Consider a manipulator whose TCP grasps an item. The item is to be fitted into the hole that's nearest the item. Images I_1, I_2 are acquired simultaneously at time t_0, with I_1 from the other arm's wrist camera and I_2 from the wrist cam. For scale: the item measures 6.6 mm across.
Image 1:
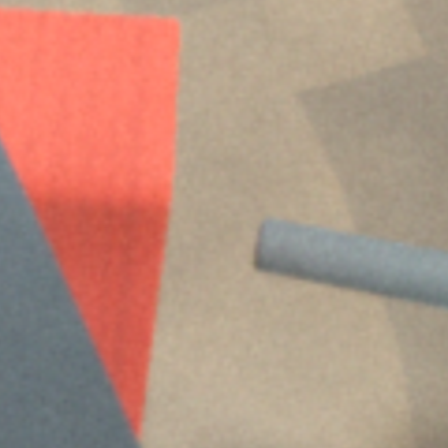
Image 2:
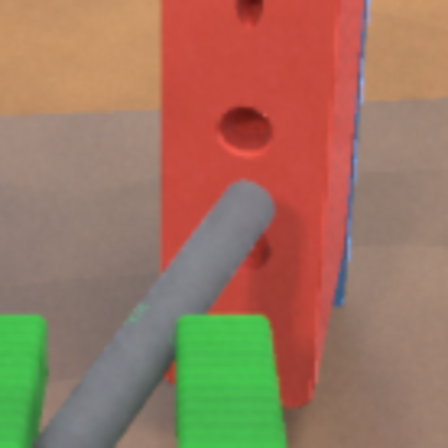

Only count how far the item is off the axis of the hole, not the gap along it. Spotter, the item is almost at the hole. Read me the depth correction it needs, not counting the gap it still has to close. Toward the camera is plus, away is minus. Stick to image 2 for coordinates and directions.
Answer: +1.1 mm
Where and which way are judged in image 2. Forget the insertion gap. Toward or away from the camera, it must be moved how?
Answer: Toward the camera
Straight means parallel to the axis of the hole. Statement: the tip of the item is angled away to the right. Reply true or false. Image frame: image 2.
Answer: true
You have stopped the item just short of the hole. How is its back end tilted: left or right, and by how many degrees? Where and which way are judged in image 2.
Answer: Left, 11.5°
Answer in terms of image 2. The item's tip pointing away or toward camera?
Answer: away
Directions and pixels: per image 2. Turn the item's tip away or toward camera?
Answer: toward
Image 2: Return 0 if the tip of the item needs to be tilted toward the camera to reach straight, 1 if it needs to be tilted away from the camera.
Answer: 0
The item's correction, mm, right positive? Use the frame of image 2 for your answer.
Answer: -3.4 mm
